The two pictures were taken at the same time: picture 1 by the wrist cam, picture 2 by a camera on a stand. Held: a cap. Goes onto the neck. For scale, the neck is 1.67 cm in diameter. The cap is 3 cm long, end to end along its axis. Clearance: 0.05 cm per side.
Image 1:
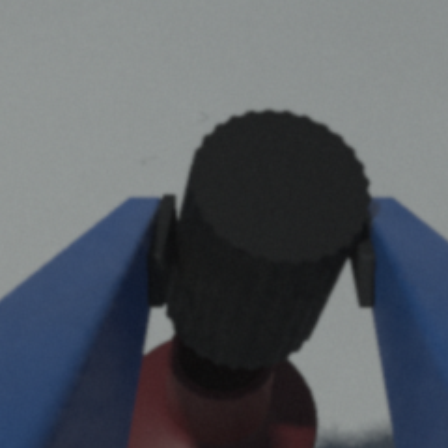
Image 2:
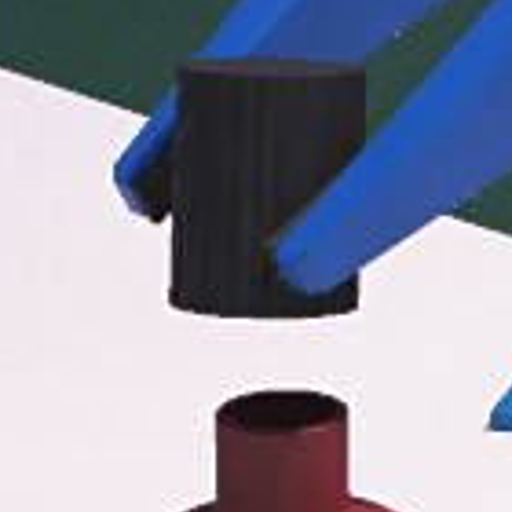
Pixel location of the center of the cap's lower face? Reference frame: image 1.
[241, 296]

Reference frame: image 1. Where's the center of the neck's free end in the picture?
[221, 353]

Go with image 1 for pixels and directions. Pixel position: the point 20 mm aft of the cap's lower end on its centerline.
[266, 224]

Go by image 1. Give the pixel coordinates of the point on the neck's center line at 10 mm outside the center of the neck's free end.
[225, 314]

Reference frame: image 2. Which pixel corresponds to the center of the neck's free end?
[282, 410]

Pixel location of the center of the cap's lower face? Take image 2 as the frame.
[264, 305]

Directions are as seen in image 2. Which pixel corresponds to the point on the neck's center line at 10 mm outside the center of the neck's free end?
[281, 334]

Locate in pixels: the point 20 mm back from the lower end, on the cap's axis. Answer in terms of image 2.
[269, 146]

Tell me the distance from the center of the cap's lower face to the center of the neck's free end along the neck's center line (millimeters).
13

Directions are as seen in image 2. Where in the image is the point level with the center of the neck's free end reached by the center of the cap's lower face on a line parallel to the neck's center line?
[265, 407]

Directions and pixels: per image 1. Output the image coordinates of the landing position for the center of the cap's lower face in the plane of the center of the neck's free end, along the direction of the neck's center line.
[235, 349]

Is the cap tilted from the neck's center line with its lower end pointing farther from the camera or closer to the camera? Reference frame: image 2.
closer

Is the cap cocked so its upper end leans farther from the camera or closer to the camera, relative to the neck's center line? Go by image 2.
farther

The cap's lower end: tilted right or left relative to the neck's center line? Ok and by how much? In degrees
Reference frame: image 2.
3° left

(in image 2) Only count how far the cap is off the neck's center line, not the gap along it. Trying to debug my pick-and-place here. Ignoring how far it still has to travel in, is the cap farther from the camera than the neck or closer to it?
Farther

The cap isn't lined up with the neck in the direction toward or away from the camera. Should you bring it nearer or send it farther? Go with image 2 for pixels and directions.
Nearer

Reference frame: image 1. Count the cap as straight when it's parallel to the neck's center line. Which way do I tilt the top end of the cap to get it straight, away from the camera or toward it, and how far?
Away from the camera, 8 degrees

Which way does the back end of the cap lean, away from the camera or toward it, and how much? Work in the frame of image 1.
Toward the camera, 8 degrees.

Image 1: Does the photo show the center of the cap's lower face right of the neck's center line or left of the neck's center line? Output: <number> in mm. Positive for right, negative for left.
2

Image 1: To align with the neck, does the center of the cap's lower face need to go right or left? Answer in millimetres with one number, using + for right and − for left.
-2
